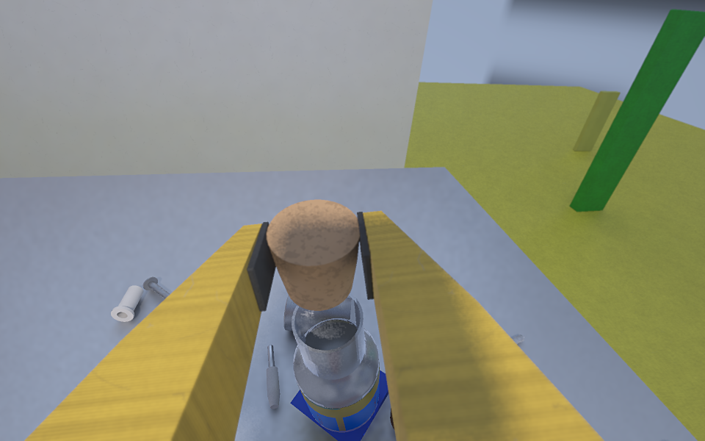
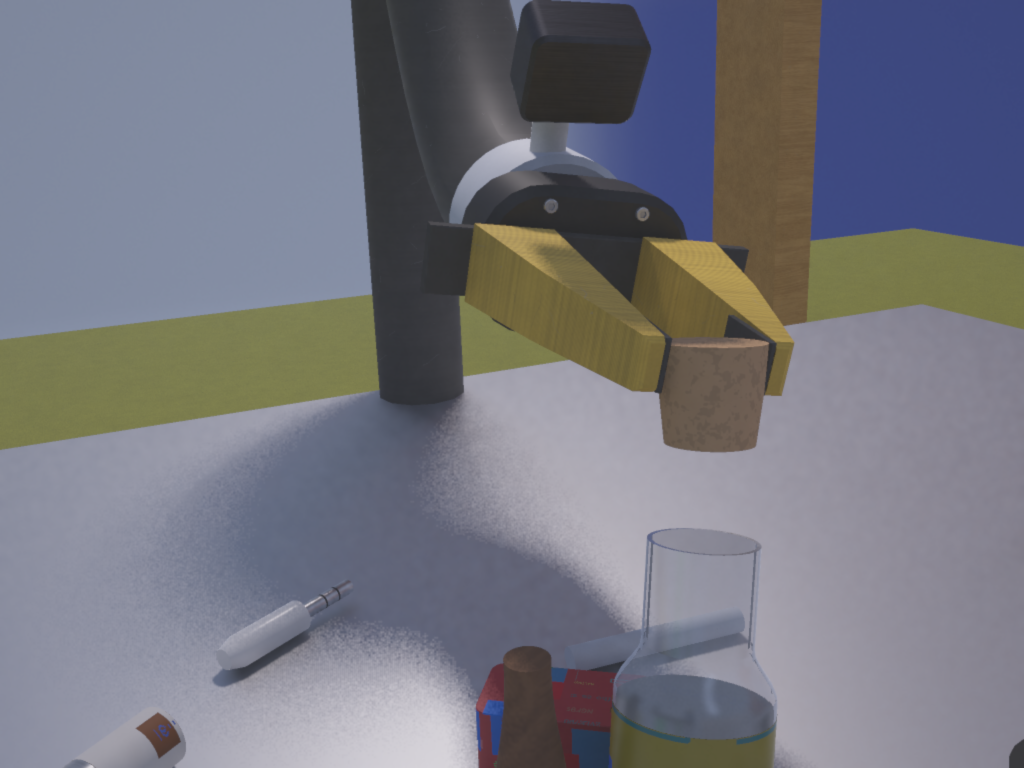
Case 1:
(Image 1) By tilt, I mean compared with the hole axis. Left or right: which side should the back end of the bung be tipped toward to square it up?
Left
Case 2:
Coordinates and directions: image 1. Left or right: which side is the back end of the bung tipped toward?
Right
